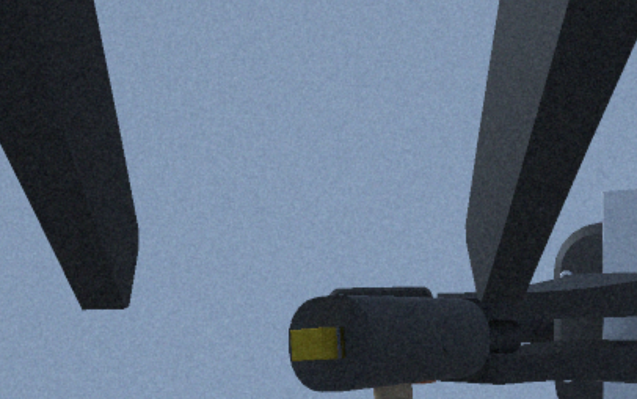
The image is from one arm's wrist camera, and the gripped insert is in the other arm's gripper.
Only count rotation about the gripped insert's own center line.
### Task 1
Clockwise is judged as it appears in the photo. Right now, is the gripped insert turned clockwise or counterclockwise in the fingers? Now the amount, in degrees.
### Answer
counterclockwise, 4.9°
